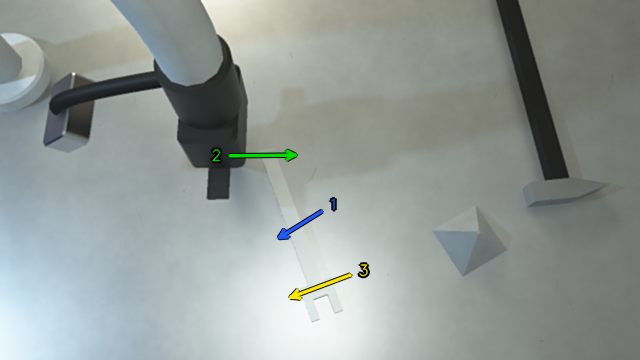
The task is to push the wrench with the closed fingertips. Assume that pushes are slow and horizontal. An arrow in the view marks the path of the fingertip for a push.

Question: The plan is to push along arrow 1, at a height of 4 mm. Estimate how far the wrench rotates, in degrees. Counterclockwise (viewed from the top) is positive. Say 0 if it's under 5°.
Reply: 22
